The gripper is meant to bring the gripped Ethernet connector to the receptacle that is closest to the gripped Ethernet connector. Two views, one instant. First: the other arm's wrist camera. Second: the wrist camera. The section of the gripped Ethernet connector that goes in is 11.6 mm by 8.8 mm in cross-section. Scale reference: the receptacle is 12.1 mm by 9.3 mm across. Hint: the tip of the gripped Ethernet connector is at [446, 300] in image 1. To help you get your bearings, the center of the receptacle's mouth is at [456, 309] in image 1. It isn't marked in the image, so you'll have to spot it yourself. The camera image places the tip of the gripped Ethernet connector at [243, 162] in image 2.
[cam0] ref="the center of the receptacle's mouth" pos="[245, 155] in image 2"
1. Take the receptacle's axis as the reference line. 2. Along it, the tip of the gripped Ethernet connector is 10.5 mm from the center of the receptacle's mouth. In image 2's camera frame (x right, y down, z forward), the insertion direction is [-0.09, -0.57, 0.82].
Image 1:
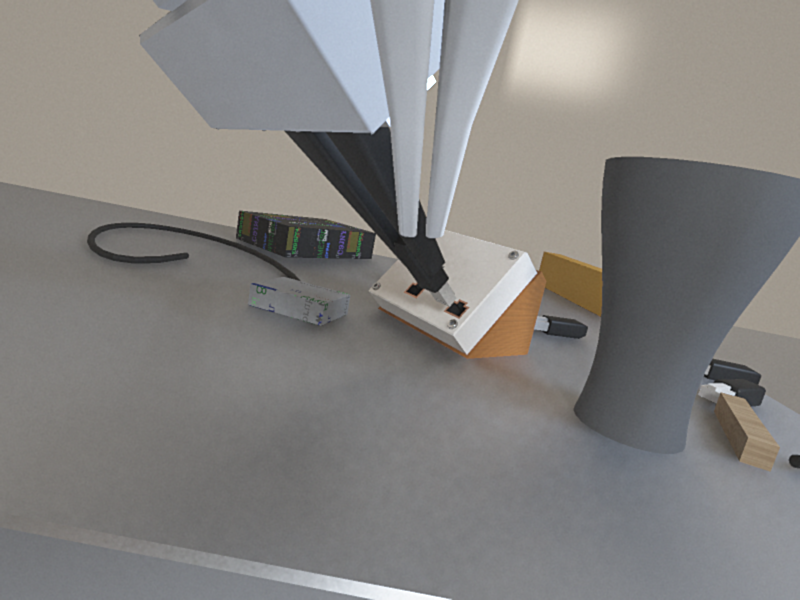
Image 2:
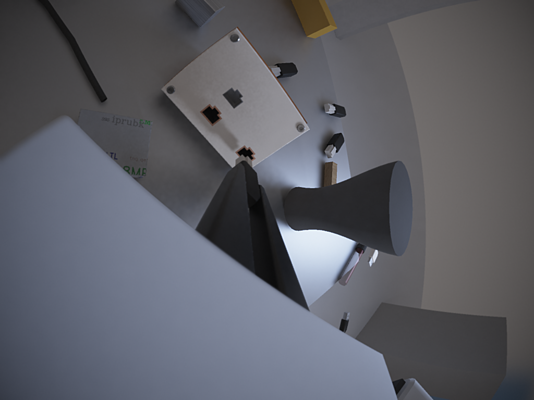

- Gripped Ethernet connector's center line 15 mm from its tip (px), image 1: [434, 282]
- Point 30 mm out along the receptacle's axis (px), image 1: [433, 275]
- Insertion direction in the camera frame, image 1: [0.49, 0.64, 0.59]
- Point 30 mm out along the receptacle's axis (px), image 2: [246, 173]
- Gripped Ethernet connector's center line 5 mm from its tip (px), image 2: [244, 165]
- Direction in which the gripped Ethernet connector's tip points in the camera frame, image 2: [-0.09, -0.57, 0.82]
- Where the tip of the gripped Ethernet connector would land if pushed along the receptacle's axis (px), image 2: [243, 156]
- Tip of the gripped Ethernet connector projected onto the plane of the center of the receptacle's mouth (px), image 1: [454, 311]

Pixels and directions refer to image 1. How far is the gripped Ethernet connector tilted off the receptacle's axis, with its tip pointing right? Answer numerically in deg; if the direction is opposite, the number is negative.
0
